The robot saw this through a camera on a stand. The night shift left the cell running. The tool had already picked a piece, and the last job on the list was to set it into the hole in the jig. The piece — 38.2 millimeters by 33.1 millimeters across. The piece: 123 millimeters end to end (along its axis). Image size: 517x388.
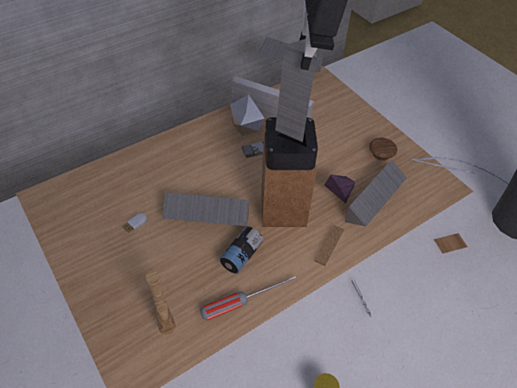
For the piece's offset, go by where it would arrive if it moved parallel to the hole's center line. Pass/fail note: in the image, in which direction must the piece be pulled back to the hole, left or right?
Right

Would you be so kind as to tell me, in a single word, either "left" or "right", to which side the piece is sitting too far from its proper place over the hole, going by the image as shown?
left

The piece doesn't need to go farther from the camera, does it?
Yes, it does.

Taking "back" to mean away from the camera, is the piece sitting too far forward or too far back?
too far forward

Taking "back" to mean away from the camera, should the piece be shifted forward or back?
back
